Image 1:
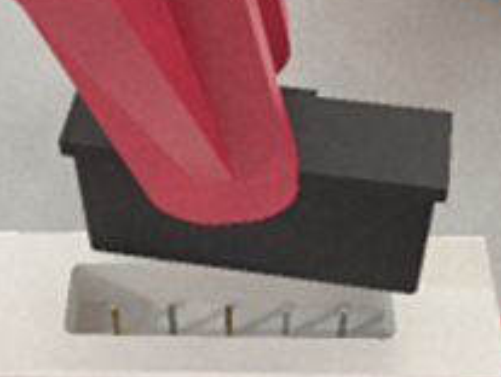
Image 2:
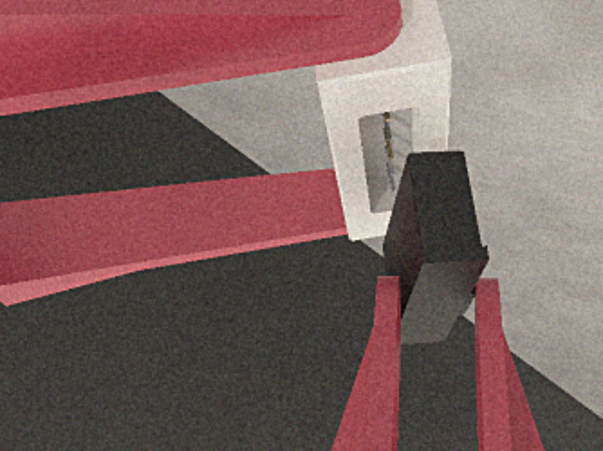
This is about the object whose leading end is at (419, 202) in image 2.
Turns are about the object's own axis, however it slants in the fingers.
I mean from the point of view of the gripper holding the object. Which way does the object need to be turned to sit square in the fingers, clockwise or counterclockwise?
Counterclockwise

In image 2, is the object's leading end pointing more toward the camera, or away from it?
Away

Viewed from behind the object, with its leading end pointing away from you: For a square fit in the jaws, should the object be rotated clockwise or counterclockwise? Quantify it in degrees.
9.8° counterclockwise
